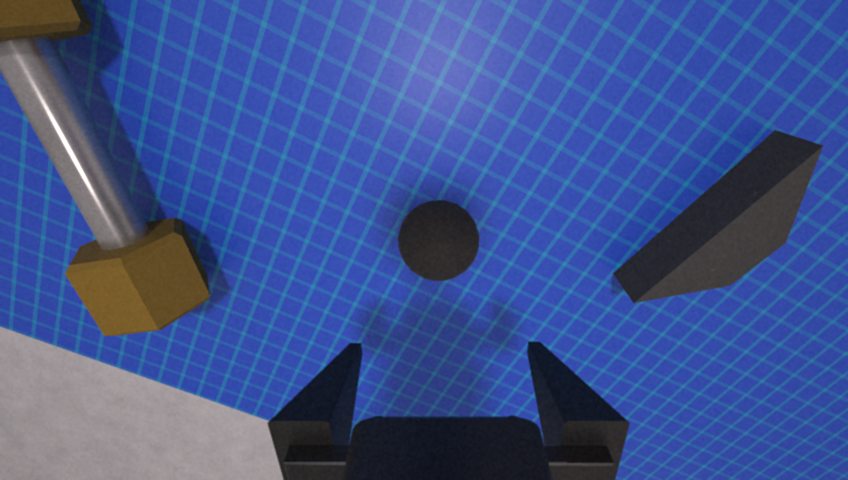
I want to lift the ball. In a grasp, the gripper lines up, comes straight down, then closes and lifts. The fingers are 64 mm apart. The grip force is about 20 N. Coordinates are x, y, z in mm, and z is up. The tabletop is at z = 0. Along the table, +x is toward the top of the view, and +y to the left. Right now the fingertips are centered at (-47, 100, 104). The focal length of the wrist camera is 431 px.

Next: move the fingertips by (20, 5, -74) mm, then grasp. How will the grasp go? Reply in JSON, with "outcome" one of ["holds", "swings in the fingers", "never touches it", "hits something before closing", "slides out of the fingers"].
{"outcome": "slides out of the fingers"}

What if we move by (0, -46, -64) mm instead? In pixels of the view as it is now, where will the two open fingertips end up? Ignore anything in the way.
(469, 266) and (595, 264)

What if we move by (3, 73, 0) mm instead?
(176, 339) and (338, 337)

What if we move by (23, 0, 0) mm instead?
(357, 299) and (534, 297)

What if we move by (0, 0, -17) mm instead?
(368, 321) and (520, 319)
